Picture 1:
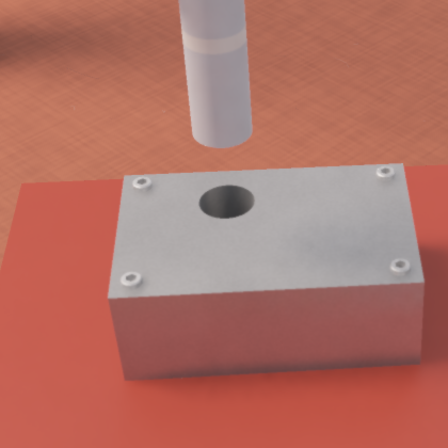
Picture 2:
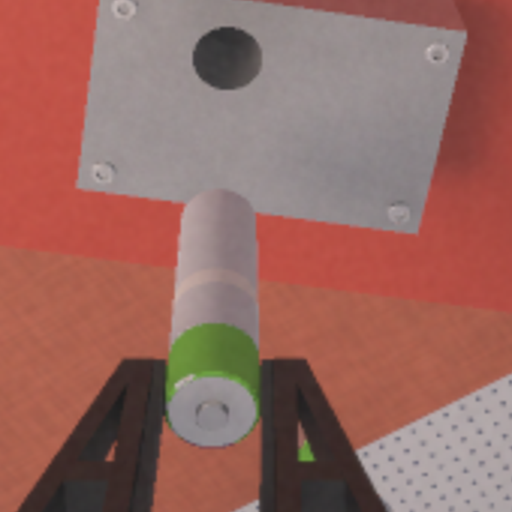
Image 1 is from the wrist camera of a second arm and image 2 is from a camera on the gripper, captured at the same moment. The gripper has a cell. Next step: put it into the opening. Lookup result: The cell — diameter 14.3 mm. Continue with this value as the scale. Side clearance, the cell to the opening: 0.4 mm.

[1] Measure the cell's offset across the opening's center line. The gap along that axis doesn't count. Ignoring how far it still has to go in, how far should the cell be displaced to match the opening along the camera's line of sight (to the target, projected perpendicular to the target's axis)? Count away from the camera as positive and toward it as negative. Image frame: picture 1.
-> +18 mm
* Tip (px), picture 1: (222, 132)
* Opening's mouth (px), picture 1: (226, 201)
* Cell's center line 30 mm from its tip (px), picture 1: (213, 18)
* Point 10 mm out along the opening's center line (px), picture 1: (223, 171)
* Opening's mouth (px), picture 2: (227, 58)
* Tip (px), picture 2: (218, 220)
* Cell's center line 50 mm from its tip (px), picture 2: (212, 412)
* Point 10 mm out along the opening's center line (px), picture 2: (226, 79)
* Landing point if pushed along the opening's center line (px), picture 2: (224, 132)
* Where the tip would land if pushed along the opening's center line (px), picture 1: (233, 242)
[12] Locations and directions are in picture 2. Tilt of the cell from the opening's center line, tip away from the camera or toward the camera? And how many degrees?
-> Away, 1 degree
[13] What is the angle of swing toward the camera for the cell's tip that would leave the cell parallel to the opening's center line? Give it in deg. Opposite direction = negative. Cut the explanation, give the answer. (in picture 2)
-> 1
